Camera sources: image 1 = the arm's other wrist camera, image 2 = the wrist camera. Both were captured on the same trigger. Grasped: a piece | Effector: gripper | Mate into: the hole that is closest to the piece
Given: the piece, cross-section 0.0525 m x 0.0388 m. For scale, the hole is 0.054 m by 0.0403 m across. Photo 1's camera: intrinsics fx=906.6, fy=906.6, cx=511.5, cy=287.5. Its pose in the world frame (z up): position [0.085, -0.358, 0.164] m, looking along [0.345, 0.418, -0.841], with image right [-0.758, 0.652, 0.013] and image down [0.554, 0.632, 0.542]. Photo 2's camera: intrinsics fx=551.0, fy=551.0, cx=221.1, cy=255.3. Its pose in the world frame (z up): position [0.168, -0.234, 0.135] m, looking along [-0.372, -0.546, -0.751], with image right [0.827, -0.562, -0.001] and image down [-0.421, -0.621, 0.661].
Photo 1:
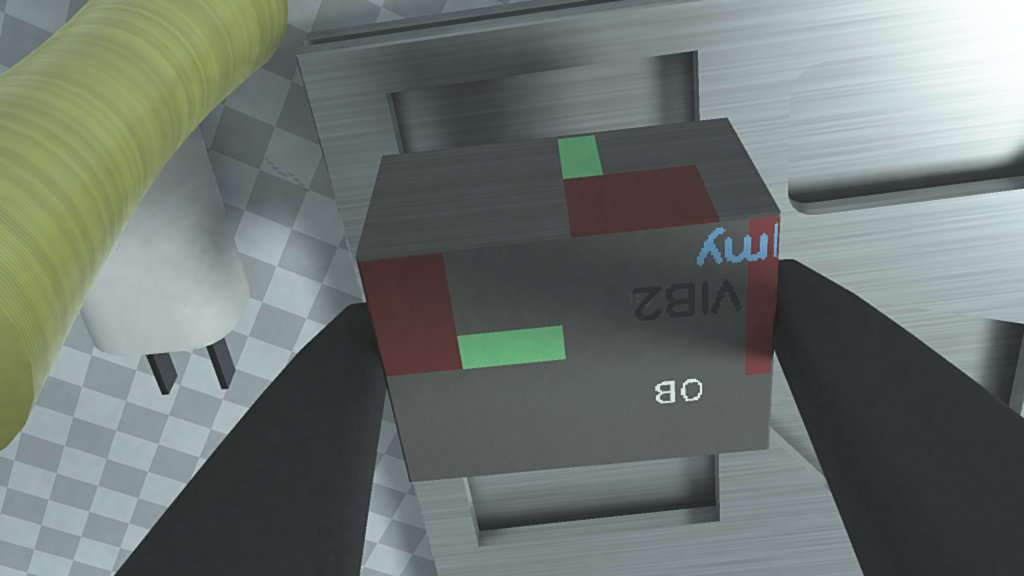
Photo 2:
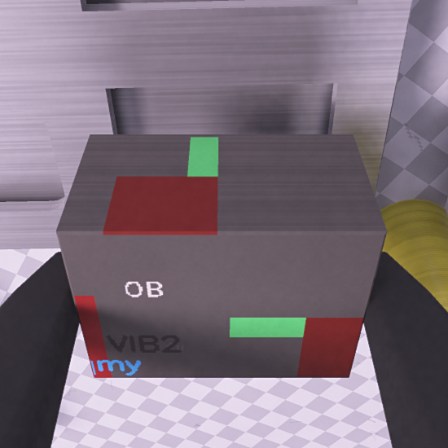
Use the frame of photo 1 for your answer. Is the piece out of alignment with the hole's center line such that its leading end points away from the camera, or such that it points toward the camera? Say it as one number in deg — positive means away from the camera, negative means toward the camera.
+0.6
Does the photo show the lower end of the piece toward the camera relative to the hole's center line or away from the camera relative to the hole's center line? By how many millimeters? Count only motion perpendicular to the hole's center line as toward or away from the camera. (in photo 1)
1 mm away
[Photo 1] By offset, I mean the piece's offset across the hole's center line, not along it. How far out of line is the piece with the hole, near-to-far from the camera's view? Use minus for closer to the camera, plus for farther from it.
+1 mm
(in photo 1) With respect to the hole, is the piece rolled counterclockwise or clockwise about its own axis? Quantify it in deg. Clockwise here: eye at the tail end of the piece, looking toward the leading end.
1.4° clockwise
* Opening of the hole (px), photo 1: (553, 177)
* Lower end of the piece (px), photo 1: (563, 246)
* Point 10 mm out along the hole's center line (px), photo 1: (556, 202)
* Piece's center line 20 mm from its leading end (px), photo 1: (571, 314)
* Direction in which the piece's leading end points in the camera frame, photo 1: [-0.01, -0.53, 0.85]
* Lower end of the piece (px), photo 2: (221, 210)
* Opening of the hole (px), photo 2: (223, 160)
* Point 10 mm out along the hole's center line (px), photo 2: (223, 182)
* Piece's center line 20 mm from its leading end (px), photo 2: (221, 272)
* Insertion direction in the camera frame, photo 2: [0.00, -0.66, 0.75]
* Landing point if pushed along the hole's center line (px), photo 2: (221, 156)
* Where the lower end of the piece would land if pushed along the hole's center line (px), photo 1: (556, 183)
